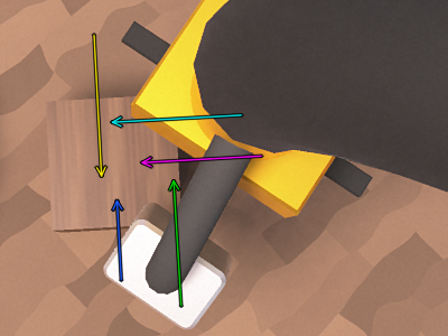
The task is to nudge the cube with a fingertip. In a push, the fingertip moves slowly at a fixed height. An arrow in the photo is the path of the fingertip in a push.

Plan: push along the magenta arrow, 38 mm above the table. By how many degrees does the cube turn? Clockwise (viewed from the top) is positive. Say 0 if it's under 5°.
0
